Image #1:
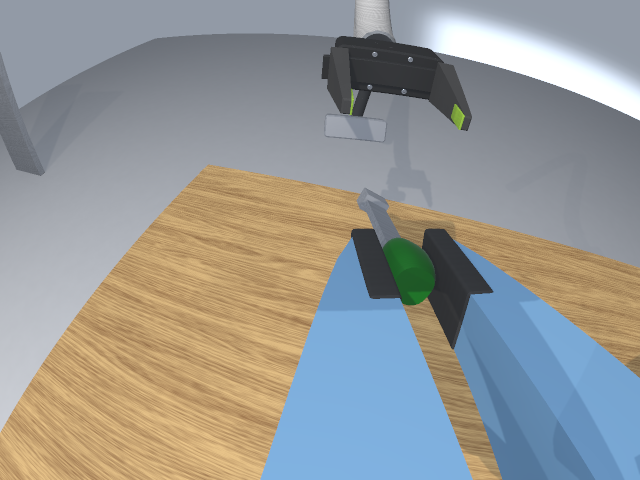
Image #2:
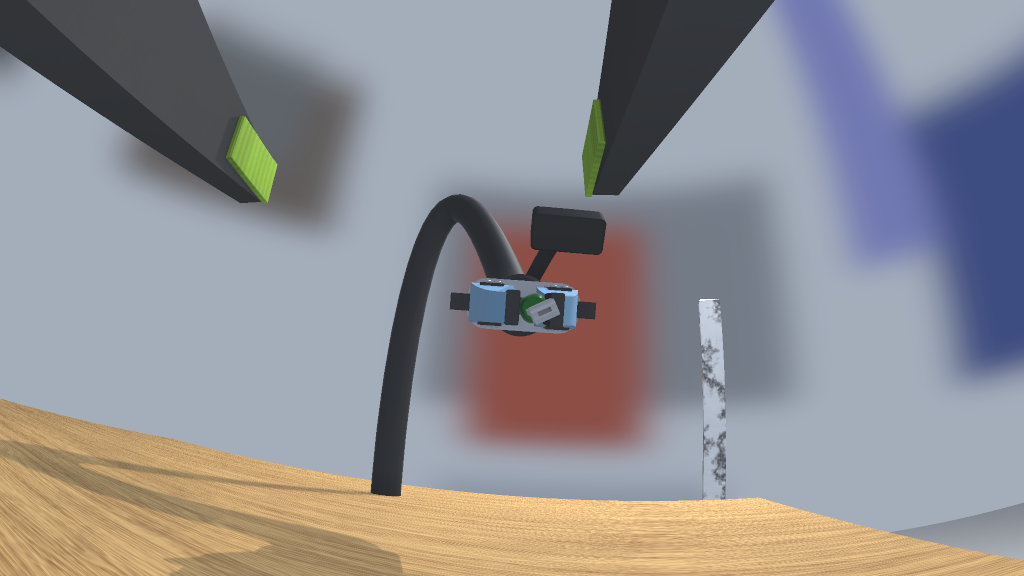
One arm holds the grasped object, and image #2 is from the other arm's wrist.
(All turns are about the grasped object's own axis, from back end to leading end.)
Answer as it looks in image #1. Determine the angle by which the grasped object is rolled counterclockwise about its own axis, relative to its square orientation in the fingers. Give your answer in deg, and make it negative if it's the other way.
-28
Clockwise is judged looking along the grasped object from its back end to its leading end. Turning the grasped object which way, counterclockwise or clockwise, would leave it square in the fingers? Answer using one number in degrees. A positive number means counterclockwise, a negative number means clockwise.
+28
